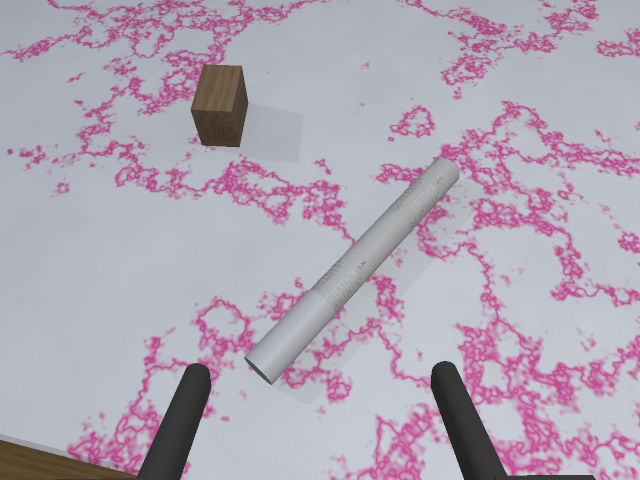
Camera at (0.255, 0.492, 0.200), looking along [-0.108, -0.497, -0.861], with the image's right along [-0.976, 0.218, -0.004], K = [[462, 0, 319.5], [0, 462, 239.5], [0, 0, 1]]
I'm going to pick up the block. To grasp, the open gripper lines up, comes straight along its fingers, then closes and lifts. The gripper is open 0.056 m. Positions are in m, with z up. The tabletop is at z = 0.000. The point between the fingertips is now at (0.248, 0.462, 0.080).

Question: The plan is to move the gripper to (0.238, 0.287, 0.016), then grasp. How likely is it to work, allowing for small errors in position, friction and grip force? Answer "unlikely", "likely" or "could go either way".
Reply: unlikely
